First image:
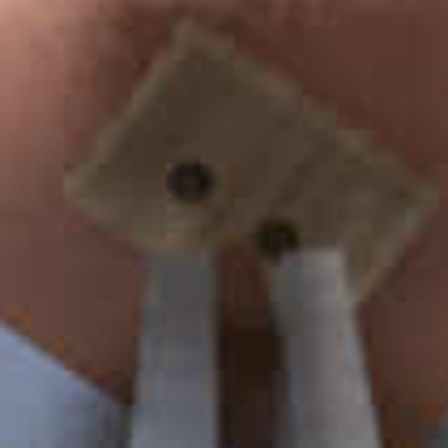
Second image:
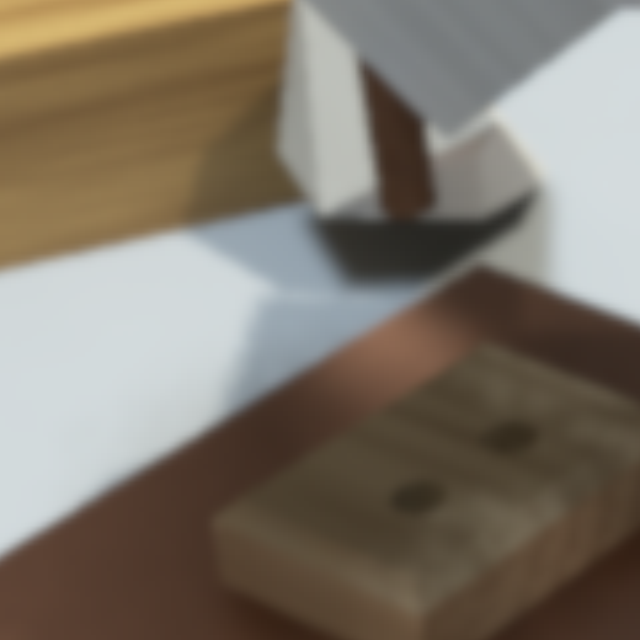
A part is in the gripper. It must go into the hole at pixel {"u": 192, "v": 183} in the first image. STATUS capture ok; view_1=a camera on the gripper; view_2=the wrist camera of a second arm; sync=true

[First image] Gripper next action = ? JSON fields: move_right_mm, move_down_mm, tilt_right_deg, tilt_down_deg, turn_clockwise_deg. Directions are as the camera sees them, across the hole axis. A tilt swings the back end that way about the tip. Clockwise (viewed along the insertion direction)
{"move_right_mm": -4.1, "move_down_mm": -1.2, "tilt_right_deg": 0, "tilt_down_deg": 2, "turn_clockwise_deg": 0}
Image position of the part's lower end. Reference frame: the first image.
(236, 264)
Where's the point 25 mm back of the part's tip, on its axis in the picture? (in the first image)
(248, 347)
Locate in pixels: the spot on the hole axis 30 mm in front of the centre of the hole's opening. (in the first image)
(191, 261)
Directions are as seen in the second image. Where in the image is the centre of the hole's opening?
(419, 497)
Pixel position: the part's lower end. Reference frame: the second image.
(408, 205)
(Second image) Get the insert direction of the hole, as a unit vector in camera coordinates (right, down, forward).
[0.05, 0.88, 0.47]
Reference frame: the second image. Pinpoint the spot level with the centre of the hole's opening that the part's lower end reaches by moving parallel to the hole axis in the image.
(438, 471)
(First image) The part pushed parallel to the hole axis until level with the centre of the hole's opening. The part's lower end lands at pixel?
(228, 192)
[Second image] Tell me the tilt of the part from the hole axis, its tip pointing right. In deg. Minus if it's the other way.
2.2
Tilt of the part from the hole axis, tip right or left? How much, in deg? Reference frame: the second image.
Right, 2.2 degrees
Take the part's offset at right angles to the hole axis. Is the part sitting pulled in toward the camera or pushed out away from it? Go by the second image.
Pushed out away from the camera, 4 mm.
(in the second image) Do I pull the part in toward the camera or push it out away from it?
Pull it in toward the camera, 4 mm.
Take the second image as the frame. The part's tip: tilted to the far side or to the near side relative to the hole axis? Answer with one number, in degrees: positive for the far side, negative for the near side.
-0.7
